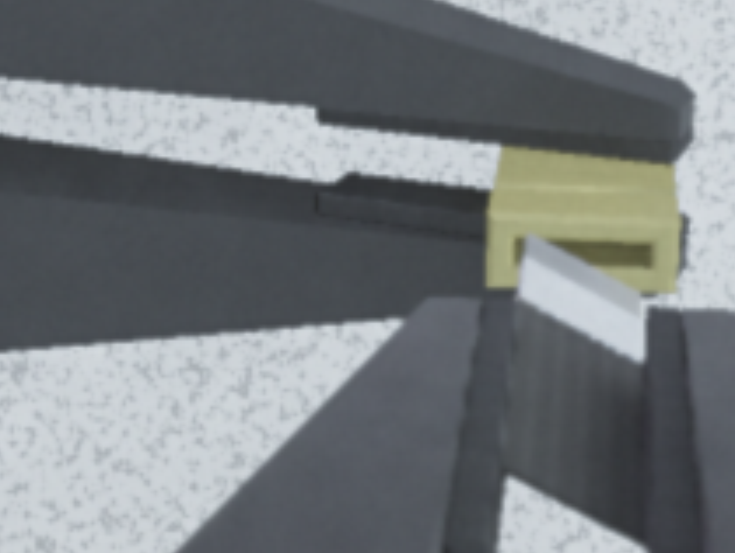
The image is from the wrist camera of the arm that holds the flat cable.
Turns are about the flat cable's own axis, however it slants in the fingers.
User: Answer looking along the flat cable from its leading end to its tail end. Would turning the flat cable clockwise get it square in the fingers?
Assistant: Yes
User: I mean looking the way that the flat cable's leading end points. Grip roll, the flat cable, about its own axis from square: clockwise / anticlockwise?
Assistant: Clockwise
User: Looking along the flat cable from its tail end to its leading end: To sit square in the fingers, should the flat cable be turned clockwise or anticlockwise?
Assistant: Anticlockwise
